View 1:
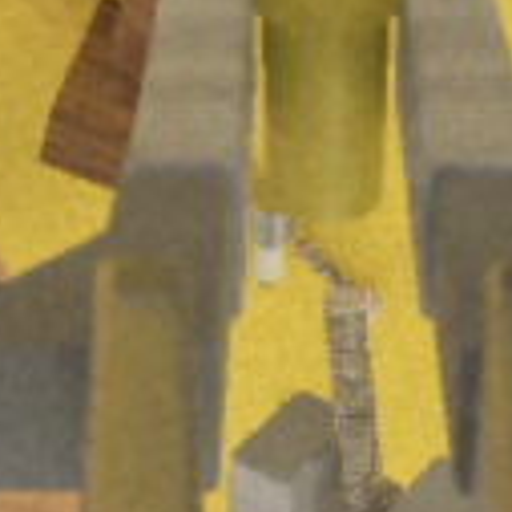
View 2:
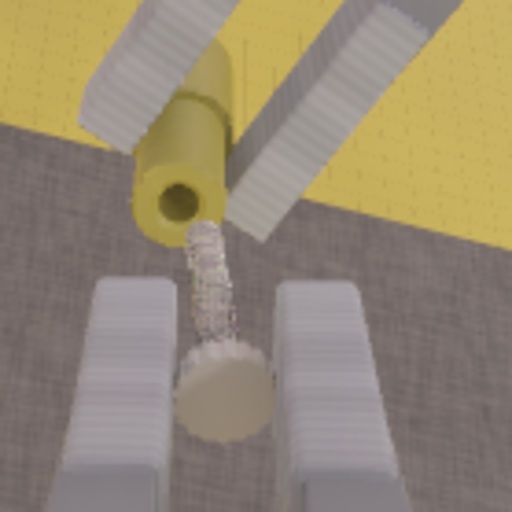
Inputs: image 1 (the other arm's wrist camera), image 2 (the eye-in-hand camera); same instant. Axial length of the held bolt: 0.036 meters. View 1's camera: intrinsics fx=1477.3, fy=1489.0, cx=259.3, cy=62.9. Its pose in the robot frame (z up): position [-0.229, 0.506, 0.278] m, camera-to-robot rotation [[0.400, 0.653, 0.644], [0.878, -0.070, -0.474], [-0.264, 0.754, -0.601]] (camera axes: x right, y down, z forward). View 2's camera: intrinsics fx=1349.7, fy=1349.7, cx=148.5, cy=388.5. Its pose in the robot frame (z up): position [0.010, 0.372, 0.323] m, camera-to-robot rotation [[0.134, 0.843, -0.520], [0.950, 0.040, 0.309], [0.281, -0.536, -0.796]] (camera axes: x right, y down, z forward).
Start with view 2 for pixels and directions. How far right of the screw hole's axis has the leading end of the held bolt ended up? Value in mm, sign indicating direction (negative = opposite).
3.6

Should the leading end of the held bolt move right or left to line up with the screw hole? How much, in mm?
Left, 3.6 mm

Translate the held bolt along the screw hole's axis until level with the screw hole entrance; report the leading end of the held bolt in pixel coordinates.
(204, 197)

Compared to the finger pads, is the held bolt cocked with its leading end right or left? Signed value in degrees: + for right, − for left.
-5

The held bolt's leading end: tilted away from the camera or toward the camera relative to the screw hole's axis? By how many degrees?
Toward, 3°

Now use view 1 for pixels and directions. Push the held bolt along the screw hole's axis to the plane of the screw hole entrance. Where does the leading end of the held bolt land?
(344, 209)

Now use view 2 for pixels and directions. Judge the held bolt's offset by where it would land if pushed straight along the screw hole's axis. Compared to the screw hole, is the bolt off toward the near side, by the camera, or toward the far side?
Toward the near side, 1.5 mm.

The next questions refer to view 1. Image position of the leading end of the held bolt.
(343, 297)

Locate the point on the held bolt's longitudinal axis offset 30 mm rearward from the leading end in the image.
(363, 491)

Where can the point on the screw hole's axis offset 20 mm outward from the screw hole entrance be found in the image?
(322, 335)

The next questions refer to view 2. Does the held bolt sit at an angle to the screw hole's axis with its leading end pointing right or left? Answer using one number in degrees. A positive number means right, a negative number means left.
-5

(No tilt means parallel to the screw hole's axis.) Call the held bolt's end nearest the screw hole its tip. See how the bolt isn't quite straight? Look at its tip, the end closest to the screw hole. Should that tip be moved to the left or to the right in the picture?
Right

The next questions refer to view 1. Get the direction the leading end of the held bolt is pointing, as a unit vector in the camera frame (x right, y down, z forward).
[-0.11, -0.87, -0.48]

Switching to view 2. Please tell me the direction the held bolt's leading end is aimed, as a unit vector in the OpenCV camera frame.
[-0.03, -0.59, 0.81]

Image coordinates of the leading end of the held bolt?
(203, 236)

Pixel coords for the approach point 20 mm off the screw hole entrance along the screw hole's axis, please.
(174, 273)

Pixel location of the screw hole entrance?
(178, 206)

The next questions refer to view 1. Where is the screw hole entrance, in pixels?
(324, 193)

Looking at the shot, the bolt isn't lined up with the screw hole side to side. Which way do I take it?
Left

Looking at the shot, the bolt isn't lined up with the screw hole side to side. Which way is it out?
Right
